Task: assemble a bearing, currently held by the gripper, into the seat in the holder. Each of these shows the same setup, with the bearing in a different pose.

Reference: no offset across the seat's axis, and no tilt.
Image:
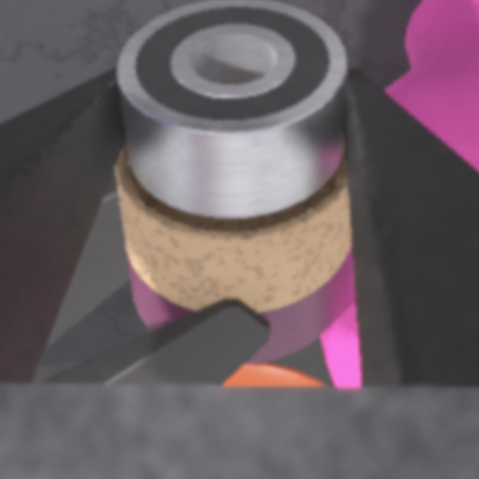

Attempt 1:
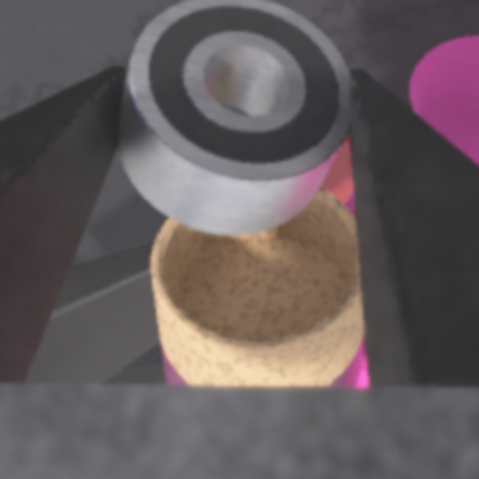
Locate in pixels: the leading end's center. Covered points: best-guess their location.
(224, 137)

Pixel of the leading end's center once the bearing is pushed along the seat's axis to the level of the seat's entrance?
(231, 252)

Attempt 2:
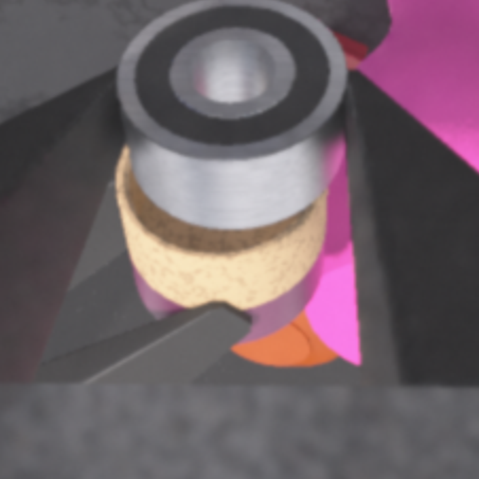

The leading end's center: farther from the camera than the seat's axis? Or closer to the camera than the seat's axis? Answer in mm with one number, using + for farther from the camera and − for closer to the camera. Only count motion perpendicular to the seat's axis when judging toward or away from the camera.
-13.7

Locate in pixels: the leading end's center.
(237, 138)

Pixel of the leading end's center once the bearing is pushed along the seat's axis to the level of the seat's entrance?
(242, 216)

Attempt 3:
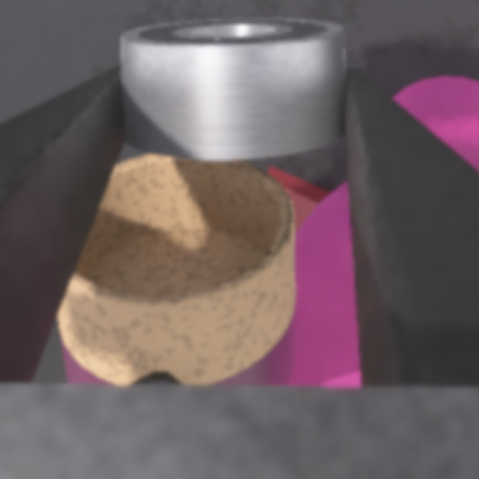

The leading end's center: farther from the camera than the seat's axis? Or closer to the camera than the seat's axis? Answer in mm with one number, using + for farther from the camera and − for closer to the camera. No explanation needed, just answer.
+2.1

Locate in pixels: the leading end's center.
(236, 130)

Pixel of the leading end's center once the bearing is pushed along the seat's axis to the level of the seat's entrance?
(239, 205)

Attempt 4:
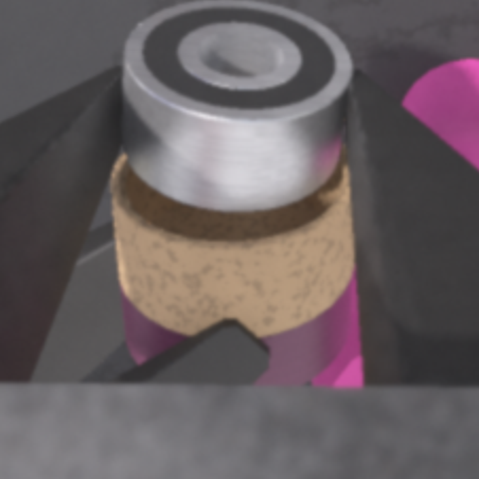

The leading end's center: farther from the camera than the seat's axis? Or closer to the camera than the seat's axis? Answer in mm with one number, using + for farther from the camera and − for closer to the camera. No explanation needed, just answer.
+2.3

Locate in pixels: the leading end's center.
(232, 137)

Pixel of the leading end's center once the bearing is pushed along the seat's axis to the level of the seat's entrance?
(232, 163)

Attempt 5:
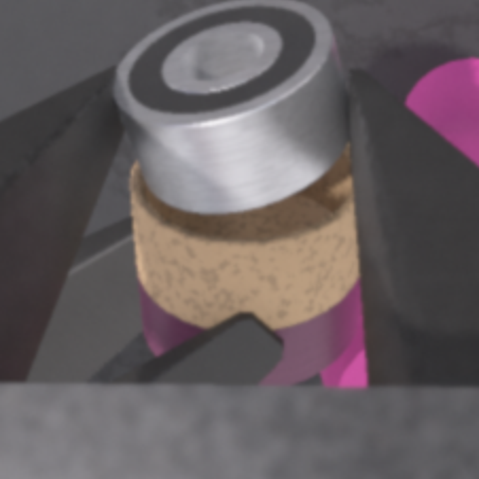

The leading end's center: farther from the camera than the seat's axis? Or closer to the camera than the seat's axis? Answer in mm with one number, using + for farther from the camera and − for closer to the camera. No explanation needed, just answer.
-3.9

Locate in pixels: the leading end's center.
(247, 137)

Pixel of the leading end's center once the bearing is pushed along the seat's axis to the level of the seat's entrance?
(248, 180)

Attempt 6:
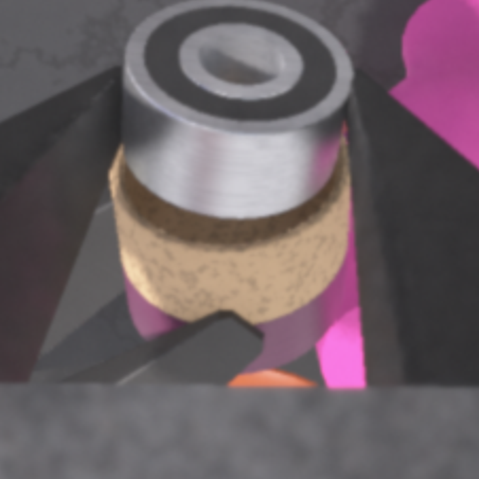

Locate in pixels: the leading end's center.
(230, 138)

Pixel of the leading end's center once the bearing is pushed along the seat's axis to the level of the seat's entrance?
(231, 159)

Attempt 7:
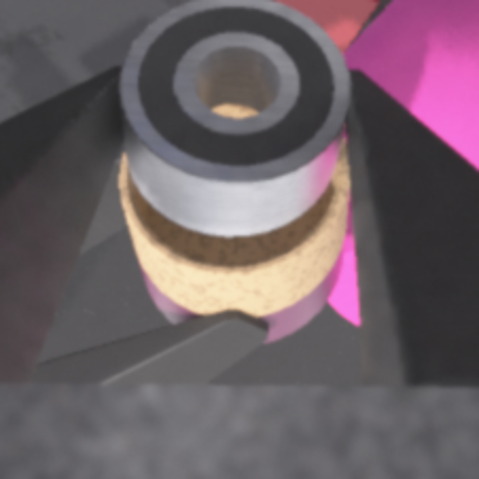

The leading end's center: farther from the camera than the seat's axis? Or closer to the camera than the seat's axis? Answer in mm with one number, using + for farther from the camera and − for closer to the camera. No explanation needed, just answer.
+0.1

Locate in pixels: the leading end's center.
(232, 138)

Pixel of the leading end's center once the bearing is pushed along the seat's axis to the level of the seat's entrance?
(235, 166)
